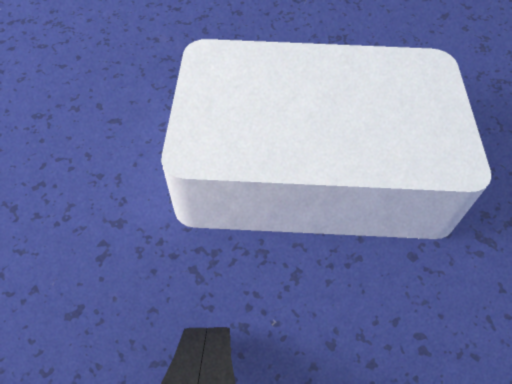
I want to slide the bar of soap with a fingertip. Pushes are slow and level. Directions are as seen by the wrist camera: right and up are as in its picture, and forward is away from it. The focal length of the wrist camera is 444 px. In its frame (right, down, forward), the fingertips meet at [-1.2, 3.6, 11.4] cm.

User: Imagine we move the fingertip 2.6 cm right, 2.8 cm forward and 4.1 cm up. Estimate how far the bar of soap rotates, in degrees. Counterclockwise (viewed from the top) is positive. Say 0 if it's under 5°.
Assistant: 0

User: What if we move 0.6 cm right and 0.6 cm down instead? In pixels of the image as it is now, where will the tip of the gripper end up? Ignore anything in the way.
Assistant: [232, 354]

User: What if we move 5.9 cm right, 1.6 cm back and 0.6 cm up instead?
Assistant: [467, 326]

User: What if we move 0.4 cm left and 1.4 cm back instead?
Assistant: [183, 351]
